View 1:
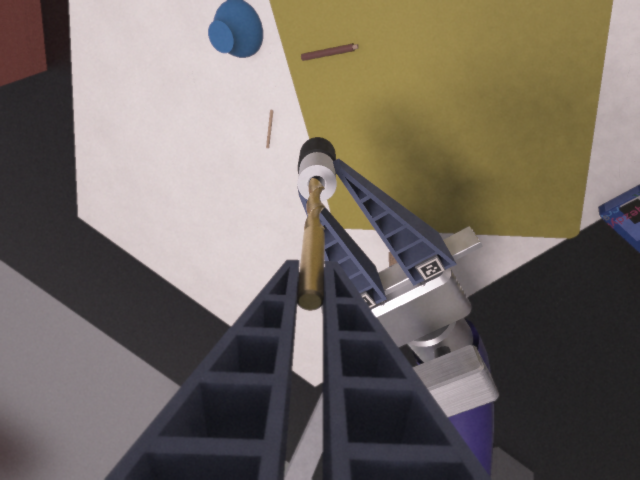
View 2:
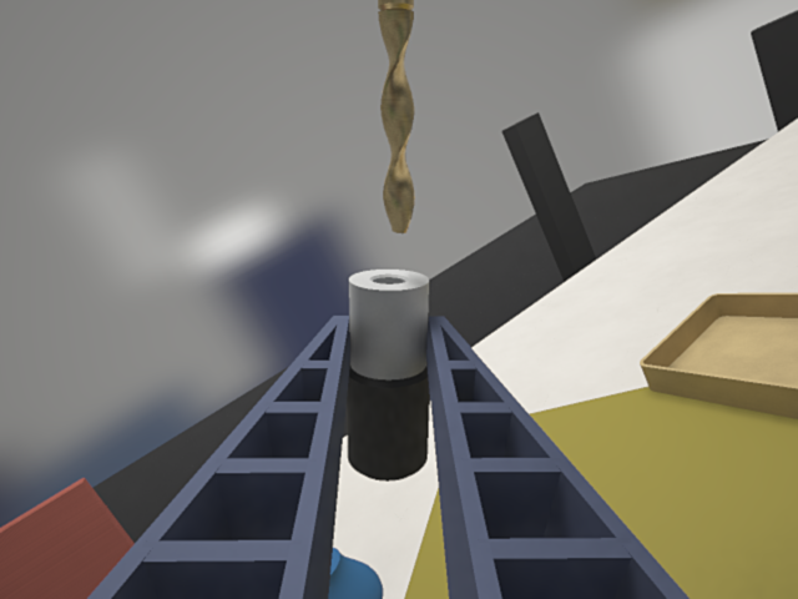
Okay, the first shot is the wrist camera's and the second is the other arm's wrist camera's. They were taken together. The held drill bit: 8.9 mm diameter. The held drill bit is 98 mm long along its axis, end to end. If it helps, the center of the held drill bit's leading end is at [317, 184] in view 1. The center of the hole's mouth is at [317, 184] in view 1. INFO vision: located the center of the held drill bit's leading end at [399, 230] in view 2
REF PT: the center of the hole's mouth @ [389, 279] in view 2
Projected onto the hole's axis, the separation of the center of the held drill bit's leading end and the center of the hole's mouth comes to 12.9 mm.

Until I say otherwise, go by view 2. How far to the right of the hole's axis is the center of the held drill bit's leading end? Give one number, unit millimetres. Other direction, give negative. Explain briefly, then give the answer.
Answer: Leading end at [399, 230], hole at [389, 279]
Gap along the axis ≈ 12.9 mm
Pushed straight in, it lands at [398, 275]
Its miss has a component of 9.5 px right
Scale that way ≈ 3.52 px/mm
Offset = 9.5 / 3.52 = 2.7 mm
Answer: 2.7

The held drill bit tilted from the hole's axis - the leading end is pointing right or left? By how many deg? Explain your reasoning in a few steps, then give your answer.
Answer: Leading end at [399, 230]
50 mm back along its center line: [396, 30]
If it were straight, that would be at [402, 30]
The difference has a component of 6.0 px left
At about 4.03 px/mm, that's 6.0 / 4.03 = 1.5 mm
Its back end leans asin(1.5 / 50) = 2° that way, so its leading end points right
Answer: 2° right

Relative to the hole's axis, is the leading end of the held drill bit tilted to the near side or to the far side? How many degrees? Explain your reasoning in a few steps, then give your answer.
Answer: Leading end at [399, 230]
50 mm back along its center line: [396, 30]
If it were straight, that would be at [402, 30]
The difference has a component of 0.8 px to the near side
At about 0.93 px/mm, that's 0.8 / 0.93 = 0.9 mm
Its back end leans asin(0.9 / 50) = 1° that way, so its leading end points to the far side
Answer: 1° to the far side

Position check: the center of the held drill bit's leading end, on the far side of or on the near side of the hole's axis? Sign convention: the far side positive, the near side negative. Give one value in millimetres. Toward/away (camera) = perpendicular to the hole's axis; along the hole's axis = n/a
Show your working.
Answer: View 2: leading end at [399, 230], hole at [389, 279]
View 1: leading end at [317, 184], hole at [317, 184]
Let g be the gap along the axis, d the offset away from view 2's camera, and s the offset to the right in view 2
s ≈ 2.7 mm
In view 2 it looks 13.5 mm out along the axis: 0.97 g + 0.26 d = 13.5
In view 1 it looks 0.0 mm out along the axis: 0.35 g - 0.78 d - 0.52 s = 0.0
Solving: g = 12.9 mm, d = 4.0 mm
Answer: 4.0

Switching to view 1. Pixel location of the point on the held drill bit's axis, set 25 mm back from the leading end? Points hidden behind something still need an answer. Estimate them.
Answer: [315, 203]

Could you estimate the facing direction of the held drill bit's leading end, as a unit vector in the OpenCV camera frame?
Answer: [0.02, -0.51, 0.86]

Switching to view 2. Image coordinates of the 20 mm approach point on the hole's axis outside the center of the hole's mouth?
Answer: [389, 206]

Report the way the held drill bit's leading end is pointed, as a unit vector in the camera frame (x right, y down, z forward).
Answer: [0.02, 0.95, 0.32]

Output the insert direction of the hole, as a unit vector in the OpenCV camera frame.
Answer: [-0.01, 0.95, 0.30]

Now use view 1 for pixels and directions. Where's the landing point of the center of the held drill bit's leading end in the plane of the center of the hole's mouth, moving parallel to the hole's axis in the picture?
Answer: [317, 175]
